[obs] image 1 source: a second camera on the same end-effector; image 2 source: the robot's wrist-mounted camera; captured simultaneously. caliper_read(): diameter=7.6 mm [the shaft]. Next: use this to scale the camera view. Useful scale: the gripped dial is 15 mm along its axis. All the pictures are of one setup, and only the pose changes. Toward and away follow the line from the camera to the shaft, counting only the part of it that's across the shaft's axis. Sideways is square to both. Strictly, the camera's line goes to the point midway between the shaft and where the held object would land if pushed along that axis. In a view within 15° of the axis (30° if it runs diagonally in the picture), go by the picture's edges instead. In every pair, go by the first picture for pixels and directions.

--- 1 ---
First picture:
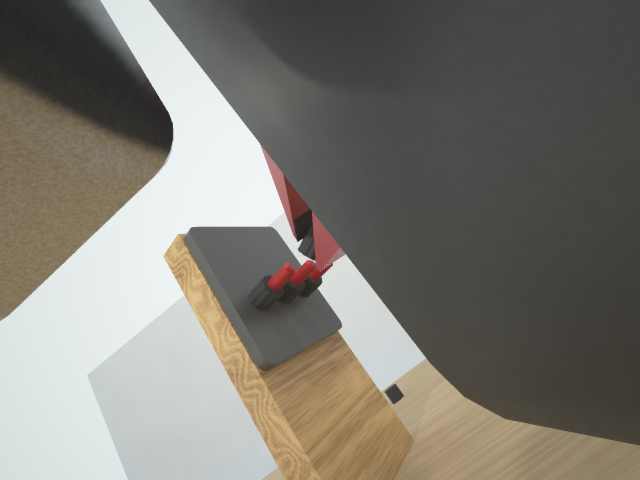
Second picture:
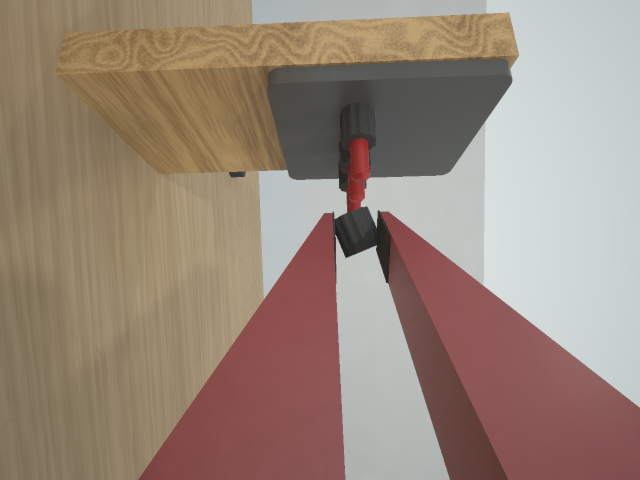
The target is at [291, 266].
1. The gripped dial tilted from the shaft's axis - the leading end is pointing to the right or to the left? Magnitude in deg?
Right, 16°
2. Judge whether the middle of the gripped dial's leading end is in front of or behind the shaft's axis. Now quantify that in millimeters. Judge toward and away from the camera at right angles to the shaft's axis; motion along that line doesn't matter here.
In front, 7.2 mm
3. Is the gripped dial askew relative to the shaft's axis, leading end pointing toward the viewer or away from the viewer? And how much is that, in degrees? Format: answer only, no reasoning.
Toward, 19°
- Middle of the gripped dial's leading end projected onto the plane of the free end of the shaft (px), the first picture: [291, 276]

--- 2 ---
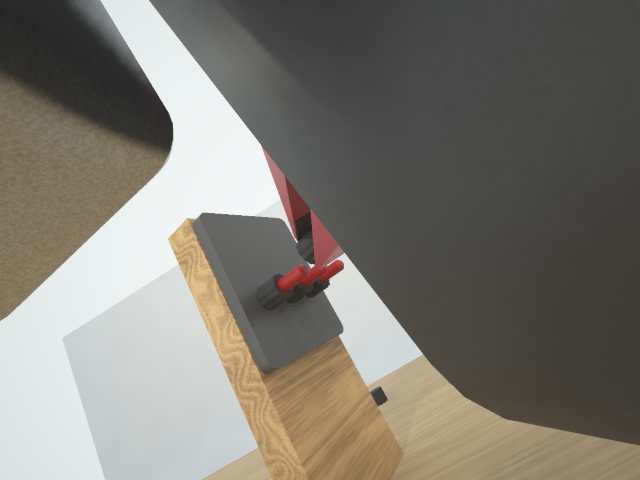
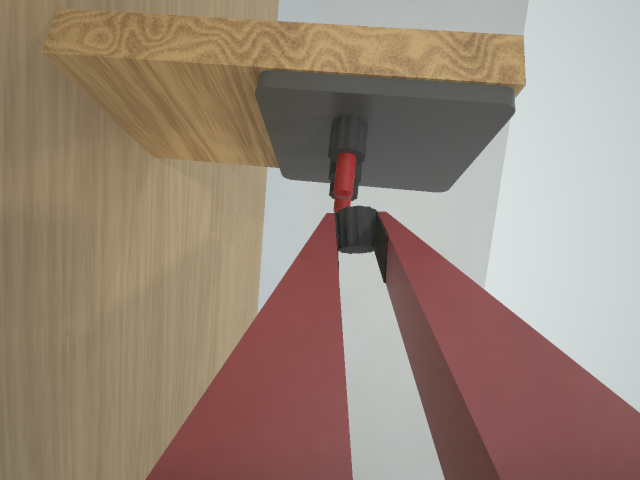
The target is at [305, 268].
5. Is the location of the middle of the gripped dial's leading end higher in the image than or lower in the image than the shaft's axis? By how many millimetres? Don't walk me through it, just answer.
Higher, 5.9 mm
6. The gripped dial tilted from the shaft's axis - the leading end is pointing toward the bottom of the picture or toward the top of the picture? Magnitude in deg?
Down, 7°
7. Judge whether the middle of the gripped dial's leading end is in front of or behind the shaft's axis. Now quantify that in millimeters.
In front, 0.1 mm
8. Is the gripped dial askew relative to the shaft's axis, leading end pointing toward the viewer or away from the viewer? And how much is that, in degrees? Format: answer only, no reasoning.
Toward, 2°
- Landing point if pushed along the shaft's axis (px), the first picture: [298, 260]

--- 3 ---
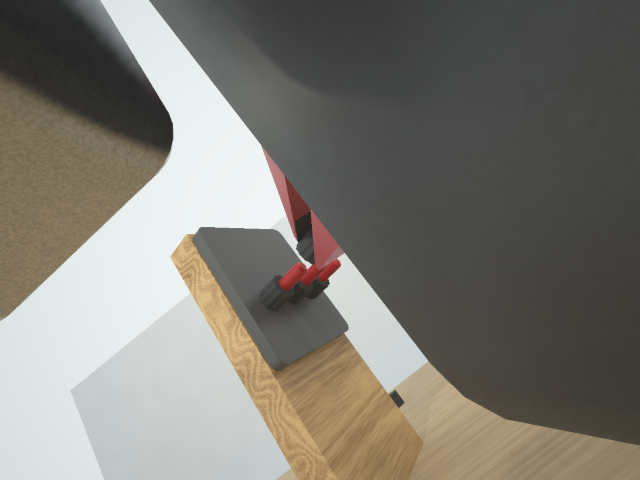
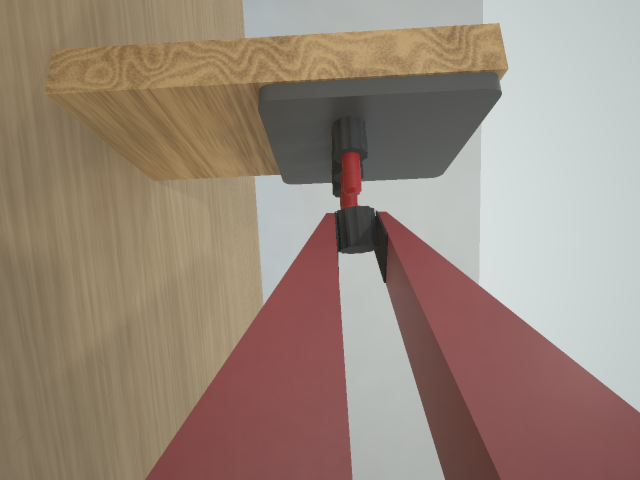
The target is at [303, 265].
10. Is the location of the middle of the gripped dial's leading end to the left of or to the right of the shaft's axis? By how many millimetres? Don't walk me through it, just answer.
Left, 2.6 mm
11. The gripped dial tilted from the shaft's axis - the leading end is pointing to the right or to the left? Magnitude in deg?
Right, 2°
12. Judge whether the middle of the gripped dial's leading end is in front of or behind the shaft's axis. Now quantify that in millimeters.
In front, 8.5 mm
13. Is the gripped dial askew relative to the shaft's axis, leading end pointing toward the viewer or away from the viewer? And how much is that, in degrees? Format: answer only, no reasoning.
Toward, 1°
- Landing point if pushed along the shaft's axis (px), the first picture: [294, 267]

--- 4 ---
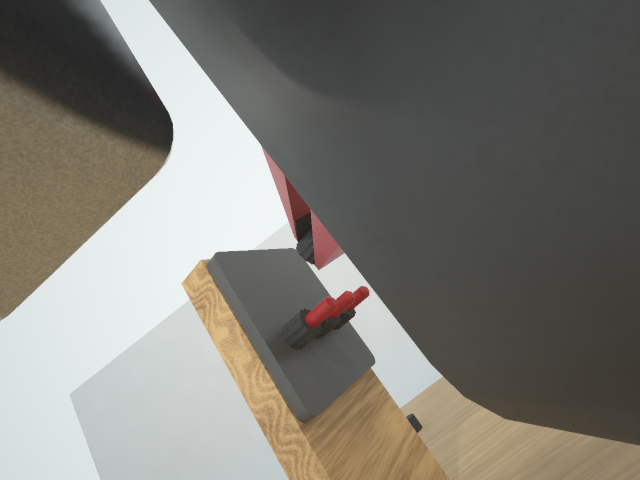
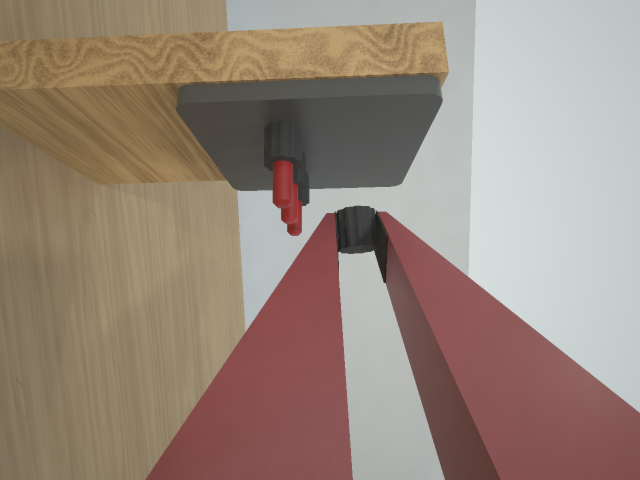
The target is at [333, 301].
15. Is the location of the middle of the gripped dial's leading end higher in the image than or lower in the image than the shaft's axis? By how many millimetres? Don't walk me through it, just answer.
Higher, 26.0 mm
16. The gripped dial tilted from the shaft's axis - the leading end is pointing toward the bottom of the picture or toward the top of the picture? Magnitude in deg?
Down, 3°
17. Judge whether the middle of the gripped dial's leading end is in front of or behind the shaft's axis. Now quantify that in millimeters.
Behind, 9.3 mm
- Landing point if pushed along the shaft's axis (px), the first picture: [304, 257]

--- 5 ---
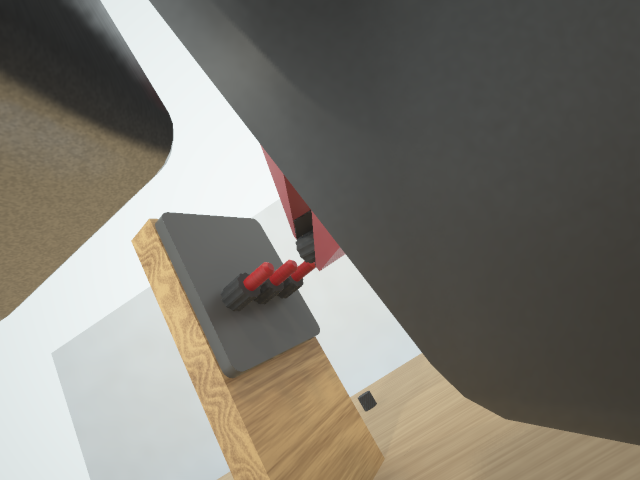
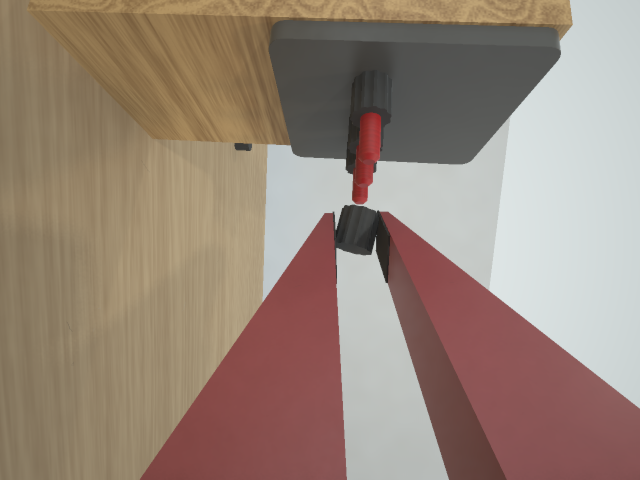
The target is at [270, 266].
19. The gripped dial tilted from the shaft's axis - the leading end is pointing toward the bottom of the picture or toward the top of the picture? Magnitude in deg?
Up, 11°
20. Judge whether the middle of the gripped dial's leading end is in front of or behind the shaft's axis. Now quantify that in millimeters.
Behind, 11.6 mm
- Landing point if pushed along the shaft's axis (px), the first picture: [286, 266]

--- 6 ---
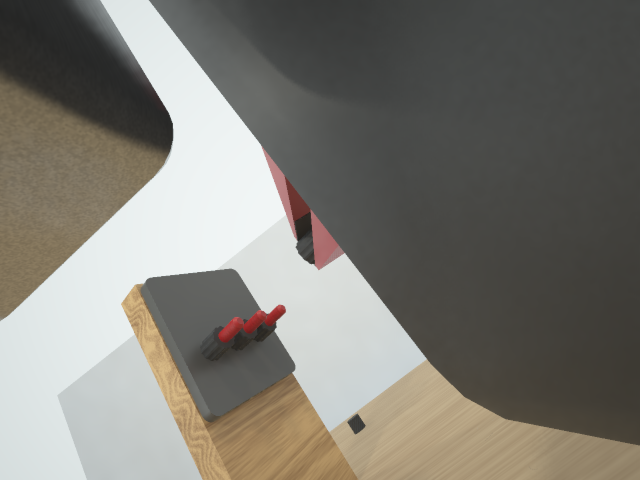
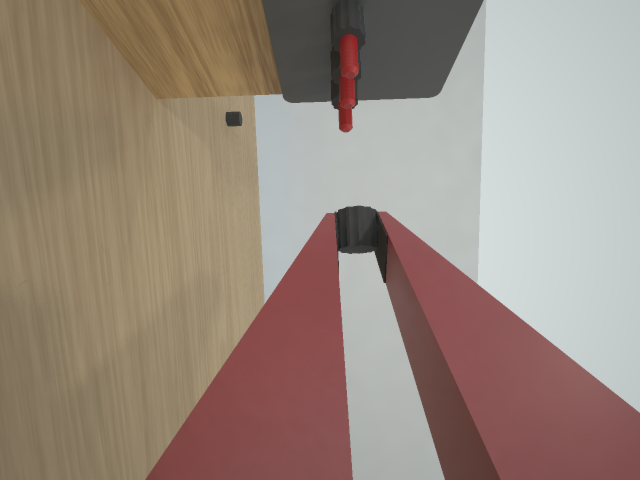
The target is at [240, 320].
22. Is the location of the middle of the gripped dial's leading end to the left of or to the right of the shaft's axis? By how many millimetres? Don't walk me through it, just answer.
0.0 mm
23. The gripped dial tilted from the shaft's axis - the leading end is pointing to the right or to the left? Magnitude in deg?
0°
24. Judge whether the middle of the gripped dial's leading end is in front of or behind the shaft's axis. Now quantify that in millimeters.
0.0 mm
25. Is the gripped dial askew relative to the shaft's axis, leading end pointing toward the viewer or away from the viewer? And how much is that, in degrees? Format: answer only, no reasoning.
0°
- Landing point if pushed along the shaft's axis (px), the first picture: [240, 320]
